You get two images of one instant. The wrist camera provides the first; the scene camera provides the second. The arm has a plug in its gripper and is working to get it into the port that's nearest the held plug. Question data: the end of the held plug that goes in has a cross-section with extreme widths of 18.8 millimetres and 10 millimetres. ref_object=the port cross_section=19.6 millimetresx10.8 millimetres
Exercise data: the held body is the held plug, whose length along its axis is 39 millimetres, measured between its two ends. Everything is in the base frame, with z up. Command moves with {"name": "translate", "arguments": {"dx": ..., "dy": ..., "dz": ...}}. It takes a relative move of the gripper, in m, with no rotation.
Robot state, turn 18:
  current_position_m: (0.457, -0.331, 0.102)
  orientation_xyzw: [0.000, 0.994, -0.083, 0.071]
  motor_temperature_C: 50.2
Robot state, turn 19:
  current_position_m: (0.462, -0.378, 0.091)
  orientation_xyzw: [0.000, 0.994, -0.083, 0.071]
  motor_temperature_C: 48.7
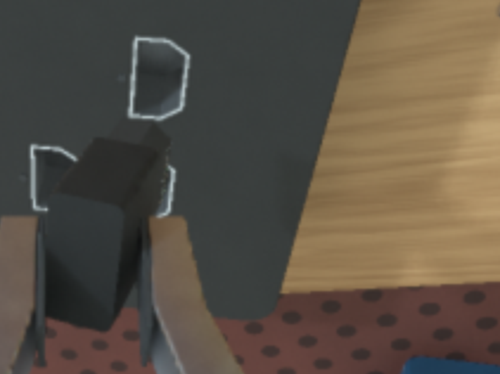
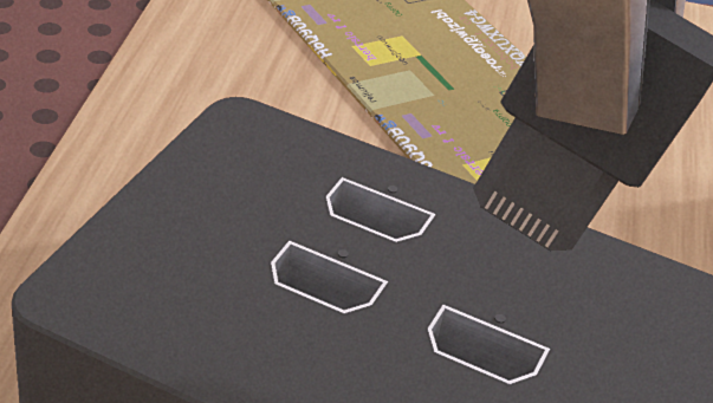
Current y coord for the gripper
-0.378
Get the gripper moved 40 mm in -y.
{"name": "translate", "arguments": {"dx": 0.000, "dy": -0.040, "dz": 0.000}}
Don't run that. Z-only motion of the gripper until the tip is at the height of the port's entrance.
{"name": "translate", "arguments": {"dx": 0.000, "dy": 0.000, "dz": -0.030}}
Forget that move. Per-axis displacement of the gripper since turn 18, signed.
(0.005, -0.047, -0.011)
